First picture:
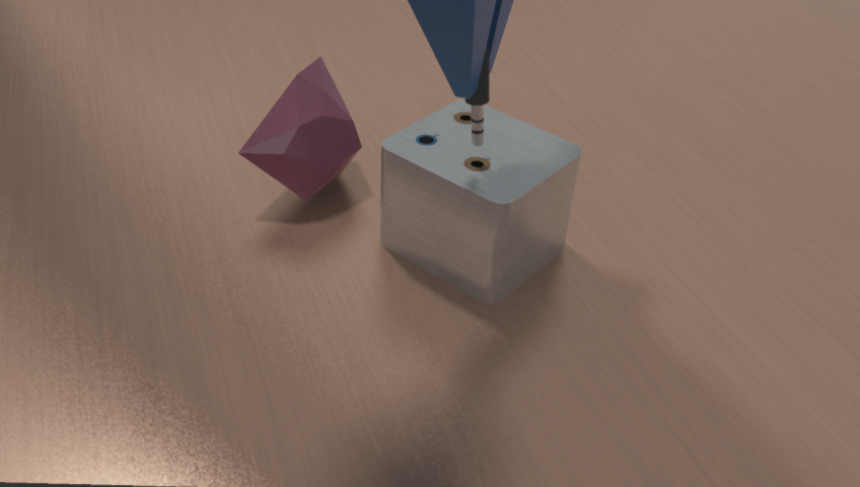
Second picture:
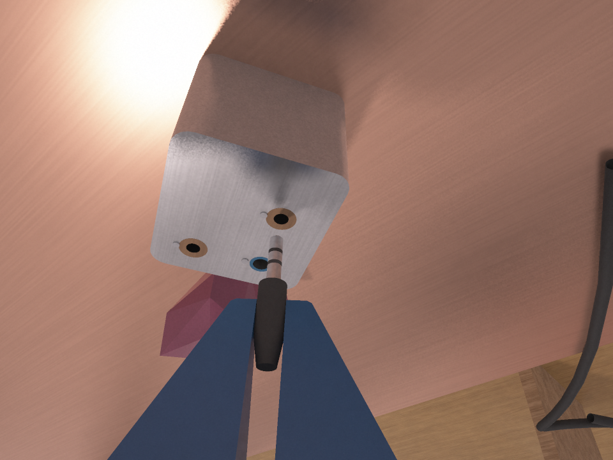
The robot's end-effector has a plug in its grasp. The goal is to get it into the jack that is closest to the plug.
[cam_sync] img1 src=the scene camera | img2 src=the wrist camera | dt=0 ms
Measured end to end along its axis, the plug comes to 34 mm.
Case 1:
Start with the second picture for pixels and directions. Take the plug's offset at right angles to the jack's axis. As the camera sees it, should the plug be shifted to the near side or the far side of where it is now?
the near side
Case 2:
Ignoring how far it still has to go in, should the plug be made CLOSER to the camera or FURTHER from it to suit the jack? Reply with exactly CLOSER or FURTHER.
CLOSER
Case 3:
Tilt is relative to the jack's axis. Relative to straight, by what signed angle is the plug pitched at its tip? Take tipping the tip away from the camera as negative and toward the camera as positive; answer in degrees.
+6°
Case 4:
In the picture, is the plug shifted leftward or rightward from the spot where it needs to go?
It's shifted leftward.
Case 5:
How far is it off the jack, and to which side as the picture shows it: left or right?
0.7 mm to the left
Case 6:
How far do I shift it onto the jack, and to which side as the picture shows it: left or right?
0.7 mm to the right
